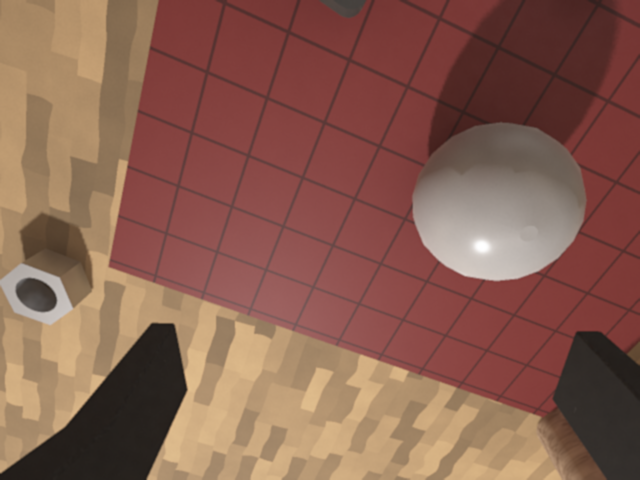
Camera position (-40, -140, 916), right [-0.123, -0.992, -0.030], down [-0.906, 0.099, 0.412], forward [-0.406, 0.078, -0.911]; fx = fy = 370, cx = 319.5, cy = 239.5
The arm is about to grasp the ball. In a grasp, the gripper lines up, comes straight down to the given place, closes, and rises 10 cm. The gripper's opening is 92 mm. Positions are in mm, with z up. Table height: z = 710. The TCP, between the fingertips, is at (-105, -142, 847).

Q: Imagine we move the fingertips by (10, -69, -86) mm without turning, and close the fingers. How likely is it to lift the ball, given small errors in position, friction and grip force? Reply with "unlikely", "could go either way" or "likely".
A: could go either way

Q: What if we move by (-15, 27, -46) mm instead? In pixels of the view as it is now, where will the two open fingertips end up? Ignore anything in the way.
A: (170, 311) and (413, 315)

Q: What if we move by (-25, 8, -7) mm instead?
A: (187, 409) and (507, 418)

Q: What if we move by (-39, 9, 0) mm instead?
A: (187, 465) and (508, 475)

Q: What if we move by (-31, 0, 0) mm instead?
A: (212, 444) and (546, 453)

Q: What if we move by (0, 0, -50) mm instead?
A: (231, 263) and (485, 267)

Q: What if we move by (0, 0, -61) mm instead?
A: (240, 250) and (475, 253)

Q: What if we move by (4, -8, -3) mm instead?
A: (213, 336) and (593, 344)
